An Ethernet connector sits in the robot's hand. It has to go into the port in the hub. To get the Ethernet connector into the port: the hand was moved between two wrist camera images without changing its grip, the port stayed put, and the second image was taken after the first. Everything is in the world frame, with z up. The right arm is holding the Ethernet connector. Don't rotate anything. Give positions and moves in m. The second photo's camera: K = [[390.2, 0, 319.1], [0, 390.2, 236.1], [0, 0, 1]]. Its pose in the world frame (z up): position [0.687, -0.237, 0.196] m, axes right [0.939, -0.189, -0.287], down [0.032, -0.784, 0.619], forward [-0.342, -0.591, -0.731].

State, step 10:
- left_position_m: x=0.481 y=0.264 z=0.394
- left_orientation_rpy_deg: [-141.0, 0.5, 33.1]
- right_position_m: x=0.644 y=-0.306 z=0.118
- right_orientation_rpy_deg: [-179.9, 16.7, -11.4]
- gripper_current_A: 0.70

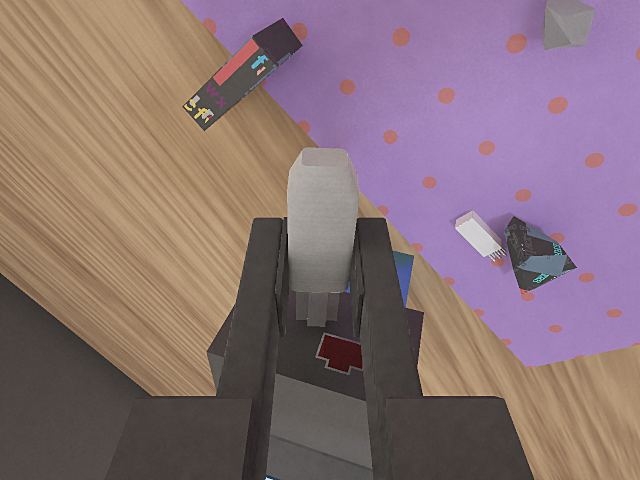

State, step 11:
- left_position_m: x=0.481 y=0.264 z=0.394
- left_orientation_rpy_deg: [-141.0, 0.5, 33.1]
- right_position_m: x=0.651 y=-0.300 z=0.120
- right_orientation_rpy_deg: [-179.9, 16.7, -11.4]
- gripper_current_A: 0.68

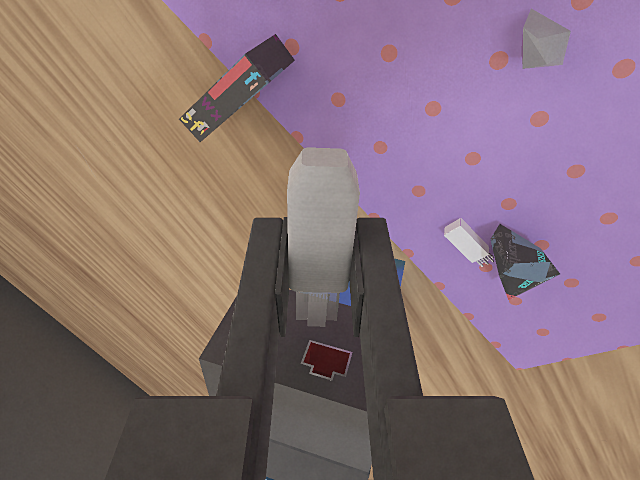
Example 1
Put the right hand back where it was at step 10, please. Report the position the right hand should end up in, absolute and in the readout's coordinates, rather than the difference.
x=0.644 y=-0.306 z=0.118
